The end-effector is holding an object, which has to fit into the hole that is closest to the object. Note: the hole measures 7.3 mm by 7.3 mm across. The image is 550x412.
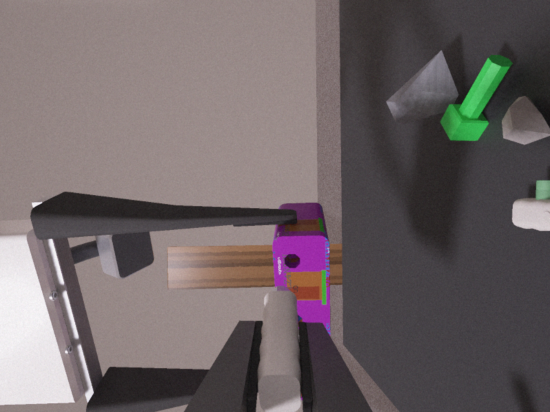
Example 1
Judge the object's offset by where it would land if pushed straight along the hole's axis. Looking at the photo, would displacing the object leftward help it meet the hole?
No
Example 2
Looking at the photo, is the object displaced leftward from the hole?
Yes
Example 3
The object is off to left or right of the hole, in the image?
Left
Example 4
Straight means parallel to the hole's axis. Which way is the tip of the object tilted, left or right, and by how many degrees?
Left, 2 degrees
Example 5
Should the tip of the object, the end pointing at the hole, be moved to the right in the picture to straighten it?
Yes
